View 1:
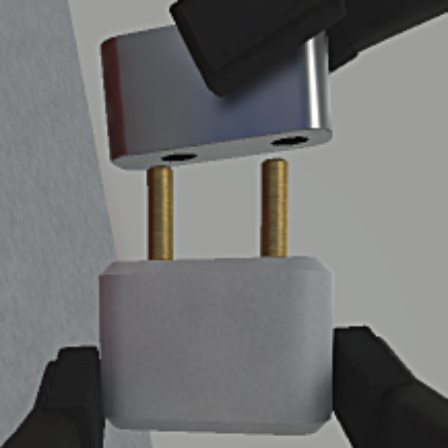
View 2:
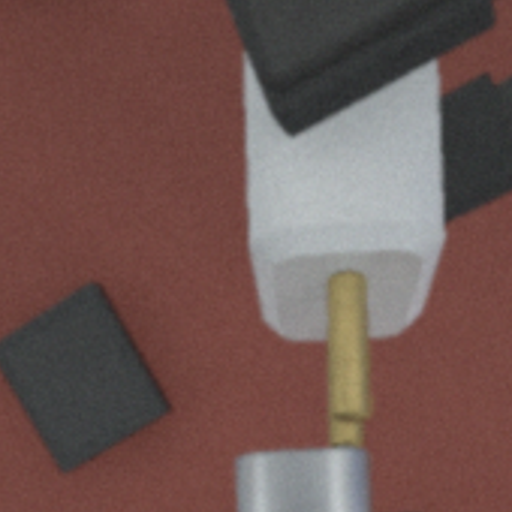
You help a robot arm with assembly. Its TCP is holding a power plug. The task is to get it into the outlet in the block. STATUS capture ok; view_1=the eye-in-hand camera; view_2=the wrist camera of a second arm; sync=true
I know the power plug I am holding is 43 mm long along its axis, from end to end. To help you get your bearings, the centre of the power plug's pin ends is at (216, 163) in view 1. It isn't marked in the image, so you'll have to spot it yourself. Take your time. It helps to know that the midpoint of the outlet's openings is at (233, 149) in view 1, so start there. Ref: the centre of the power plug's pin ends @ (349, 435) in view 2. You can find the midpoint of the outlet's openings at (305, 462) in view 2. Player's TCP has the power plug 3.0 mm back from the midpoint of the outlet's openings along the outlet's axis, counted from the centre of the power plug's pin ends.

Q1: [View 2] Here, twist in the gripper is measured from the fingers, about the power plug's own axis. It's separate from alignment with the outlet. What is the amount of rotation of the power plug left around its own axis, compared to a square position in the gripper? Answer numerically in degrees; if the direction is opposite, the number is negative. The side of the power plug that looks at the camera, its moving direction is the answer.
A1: -15

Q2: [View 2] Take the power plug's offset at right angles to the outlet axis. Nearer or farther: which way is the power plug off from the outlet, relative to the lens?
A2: Farther

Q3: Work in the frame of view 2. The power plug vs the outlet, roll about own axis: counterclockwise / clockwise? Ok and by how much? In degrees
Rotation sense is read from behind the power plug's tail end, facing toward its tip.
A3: Clockwise, 1 deg

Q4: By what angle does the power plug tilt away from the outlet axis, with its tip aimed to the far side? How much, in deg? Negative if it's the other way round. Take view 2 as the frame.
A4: -4

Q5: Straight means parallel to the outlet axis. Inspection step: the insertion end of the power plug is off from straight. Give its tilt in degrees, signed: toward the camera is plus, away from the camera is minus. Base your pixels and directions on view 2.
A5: 4°
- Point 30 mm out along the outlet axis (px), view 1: (246, 326)
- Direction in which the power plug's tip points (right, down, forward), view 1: [-0.01, -1.00, -0.10]
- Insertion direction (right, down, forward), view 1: [-0.08, -0.99, -0.09]
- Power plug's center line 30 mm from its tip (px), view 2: (340, 183)
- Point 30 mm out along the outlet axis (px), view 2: (292, 199)
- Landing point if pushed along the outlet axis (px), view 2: (350, 460)
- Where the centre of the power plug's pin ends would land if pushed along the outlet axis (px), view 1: (214, 145)

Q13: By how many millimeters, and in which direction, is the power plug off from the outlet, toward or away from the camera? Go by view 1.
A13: 4.9 mm toward the camera

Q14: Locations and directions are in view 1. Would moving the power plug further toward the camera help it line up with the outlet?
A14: No
